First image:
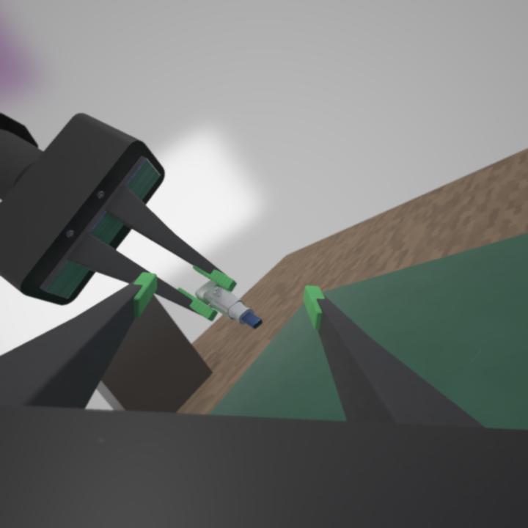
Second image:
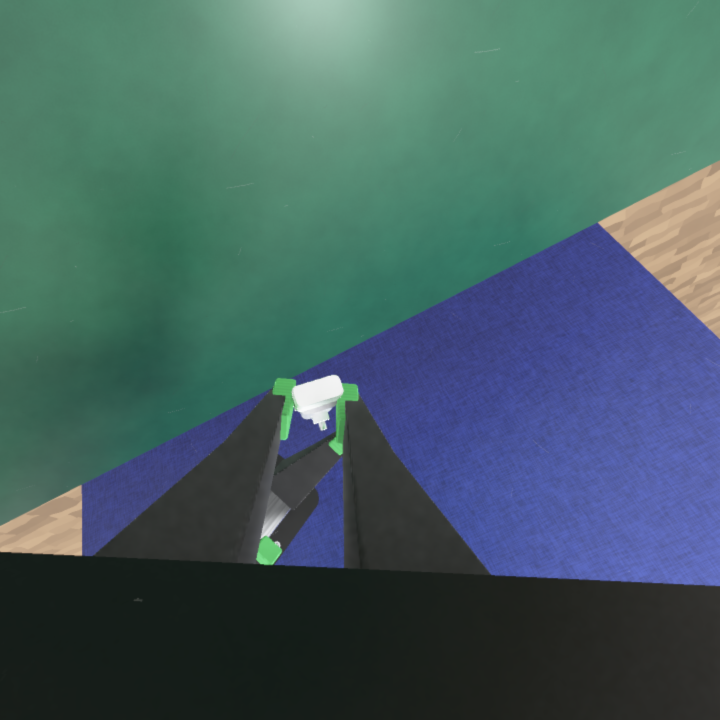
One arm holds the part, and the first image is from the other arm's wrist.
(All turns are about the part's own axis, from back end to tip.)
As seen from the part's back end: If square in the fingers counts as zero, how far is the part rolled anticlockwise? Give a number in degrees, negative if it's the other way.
+22
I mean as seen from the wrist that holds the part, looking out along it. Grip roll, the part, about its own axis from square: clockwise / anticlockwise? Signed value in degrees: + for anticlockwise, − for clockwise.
+22
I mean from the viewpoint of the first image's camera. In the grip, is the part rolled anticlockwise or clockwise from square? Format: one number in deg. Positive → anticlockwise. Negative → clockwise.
-22
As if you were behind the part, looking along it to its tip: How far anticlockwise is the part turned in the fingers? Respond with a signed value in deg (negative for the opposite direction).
+22
